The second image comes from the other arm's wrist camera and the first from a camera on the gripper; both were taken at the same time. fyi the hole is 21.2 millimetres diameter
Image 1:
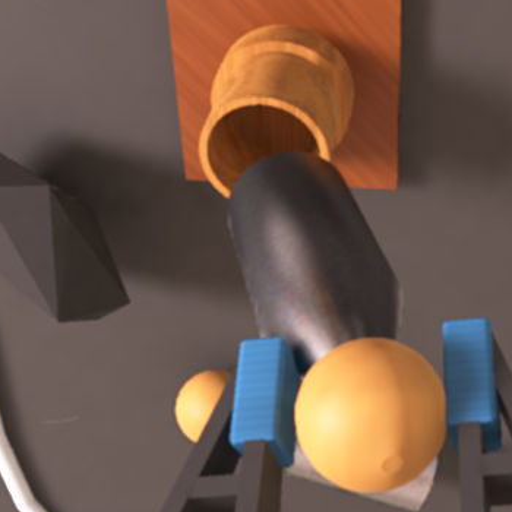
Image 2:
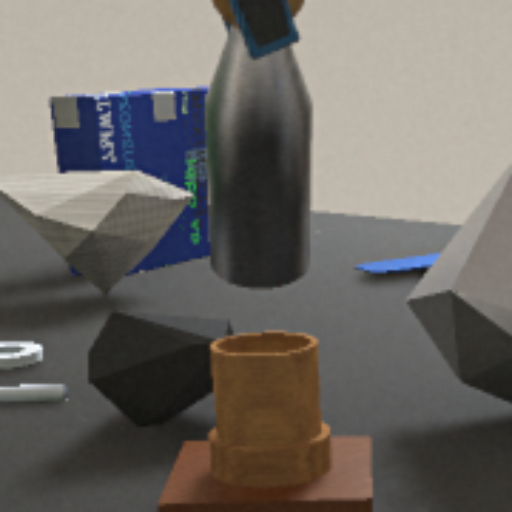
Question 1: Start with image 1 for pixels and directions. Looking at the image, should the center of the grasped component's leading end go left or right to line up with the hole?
left

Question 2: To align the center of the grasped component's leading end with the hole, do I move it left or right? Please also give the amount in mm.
left, 6.8 mm

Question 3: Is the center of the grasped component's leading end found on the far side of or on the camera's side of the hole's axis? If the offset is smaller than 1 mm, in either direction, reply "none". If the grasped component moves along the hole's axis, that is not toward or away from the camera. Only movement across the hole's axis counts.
camera's side

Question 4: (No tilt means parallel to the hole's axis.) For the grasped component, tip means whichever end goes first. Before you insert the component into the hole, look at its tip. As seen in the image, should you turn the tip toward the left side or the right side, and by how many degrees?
The right side, 16.6 degrees

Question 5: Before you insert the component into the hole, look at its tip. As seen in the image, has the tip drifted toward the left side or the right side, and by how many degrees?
The left side, 16.6 degrees

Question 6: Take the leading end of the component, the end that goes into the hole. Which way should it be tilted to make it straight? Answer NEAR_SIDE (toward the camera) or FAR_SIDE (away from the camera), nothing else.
NEAR_SIDE

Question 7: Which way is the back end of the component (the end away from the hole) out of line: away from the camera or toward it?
Toward it
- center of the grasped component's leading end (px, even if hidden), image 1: [289, 206]
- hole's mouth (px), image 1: [263, 156]
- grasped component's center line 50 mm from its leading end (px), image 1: [359, 381]
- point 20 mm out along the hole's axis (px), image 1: [244, 213]
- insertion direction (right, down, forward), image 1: [0.04, -0.55, 0.84]
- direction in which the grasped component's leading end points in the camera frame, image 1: [-0.29, -0.47, 0.83]
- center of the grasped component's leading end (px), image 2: [260, 265]
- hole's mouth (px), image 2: [264, 343]
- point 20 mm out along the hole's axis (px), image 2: [258, 251]
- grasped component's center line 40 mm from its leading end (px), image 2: [258, 71]
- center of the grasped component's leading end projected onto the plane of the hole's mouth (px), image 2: [265, 350]
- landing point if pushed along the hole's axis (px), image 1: [303, 154]
